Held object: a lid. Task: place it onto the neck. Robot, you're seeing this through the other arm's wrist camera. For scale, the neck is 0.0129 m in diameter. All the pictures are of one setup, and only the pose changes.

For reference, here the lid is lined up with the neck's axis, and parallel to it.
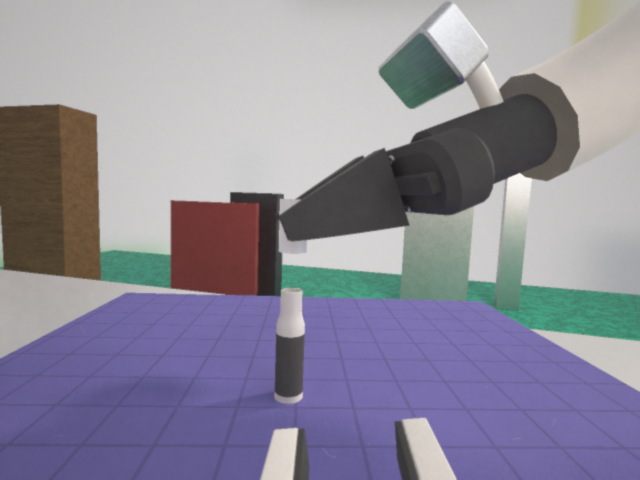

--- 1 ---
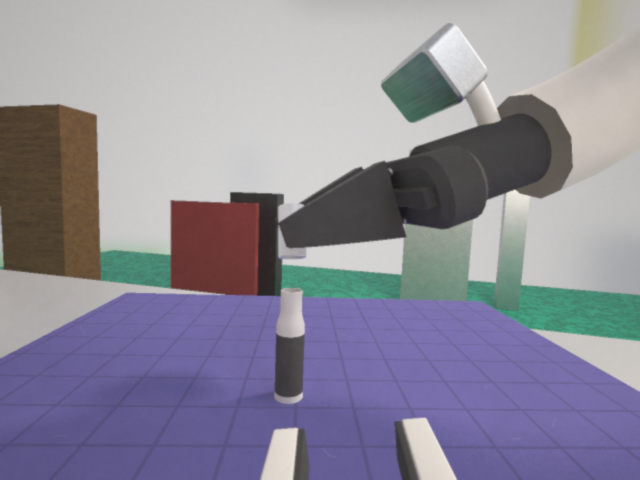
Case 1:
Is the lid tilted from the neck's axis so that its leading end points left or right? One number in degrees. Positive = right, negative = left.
+2
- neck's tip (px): x=291, y=290
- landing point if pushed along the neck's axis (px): x=291, y=290
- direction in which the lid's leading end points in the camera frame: [0.03, 0.98, -0.20]
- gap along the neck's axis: 20.0 mm

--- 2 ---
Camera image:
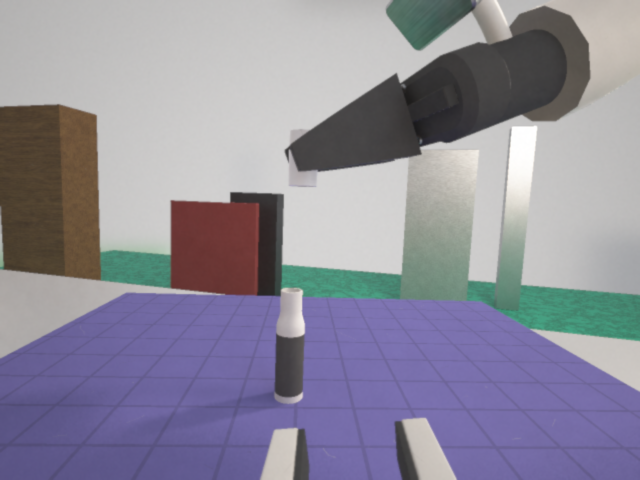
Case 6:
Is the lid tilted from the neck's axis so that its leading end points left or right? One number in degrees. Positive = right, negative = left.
0
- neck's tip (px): x=291, y=290
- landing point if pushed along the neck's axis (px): x=299, y=290
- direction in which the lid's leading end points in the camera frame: [-0.04, 0.99, 0.11]
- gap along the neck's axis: 62.2 mm

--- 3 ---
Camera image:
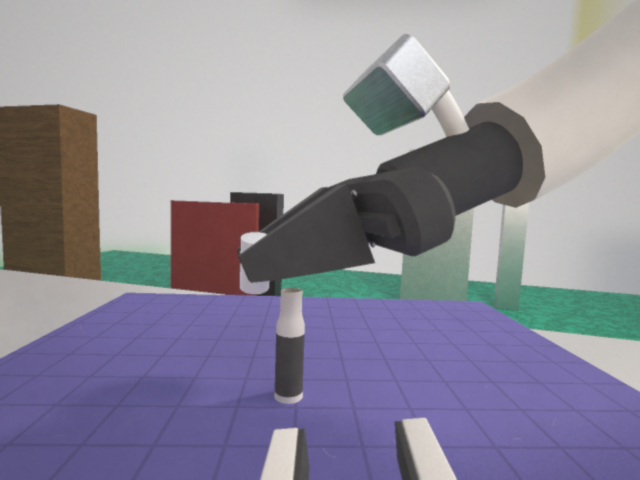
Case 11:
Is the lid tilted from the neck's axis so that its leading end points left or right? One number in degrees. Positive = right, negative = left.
-2
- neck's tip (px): x=291, y=290
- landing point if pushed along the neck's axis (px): x=254, y=291
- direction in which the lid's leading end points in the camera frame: [-0.10, 0.92, 0.38]
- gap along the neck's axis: 2.5 mm

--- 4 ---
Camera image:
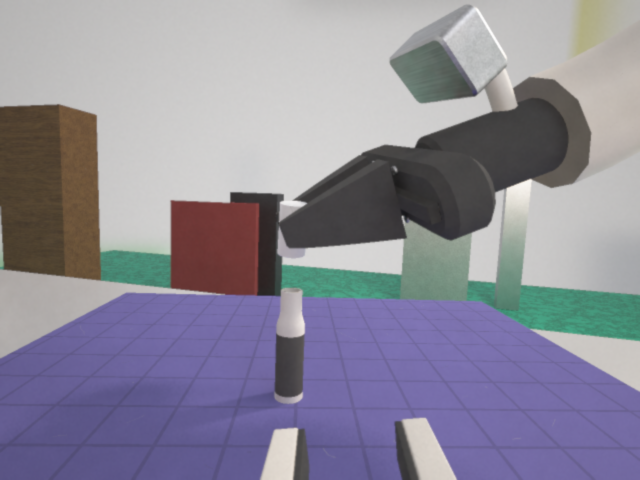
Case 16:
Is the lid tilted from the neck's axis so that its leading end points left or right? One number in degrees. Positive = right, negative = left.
-2
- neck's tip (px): x=291, y=290
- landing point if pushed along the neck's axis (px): x=290, y=288
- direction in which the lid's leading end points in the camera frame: [-0.08, 0.96, 0.28]
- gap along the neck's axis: 21.4 mm

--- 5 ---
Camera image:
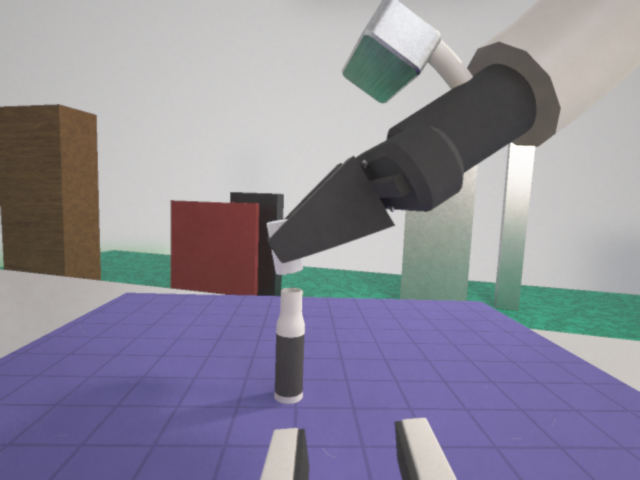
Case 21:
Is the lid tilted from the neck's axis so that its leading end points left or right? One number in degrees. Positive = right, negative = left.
+12
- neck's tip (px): x=291, y=290
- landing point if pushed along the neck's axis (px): x=289, y=288
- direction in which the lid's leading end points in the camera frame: [0.17, 0.98, 0.12]
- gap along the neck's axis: 10.8 mm

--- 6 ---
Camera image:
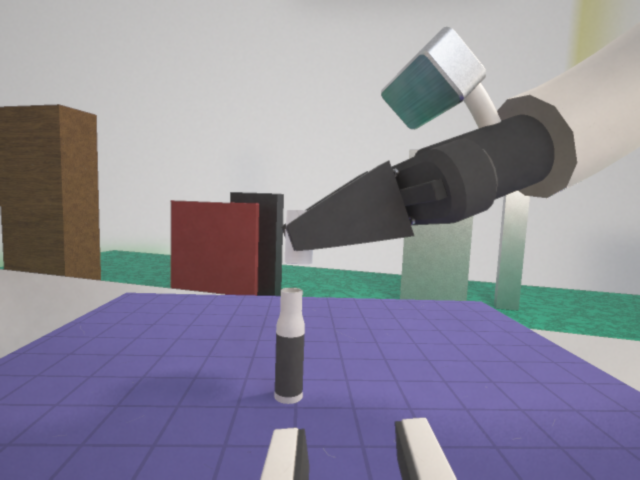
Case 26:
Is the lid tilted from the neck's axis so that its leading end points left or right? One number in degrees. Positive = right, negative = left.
-1
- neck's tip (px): x=291, y=290
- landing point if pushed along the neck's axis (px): x=297, y=290
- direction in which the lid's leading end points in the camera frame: [-0.04, 1.00, 0.01]
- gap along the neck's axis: 16.6 mm

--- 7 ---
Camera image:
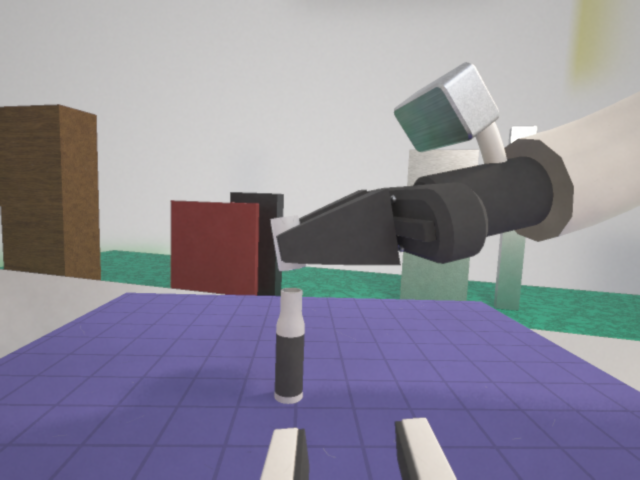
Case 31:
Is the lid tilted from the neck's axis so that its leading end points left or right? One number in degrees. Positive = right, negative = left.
+11
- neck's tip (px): x=291, y=290
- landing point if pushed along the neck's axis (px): x=292, y=289
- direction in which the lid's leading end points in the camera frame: [0.16, 0.99, 0.04]
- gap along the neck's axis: 12.9 mm
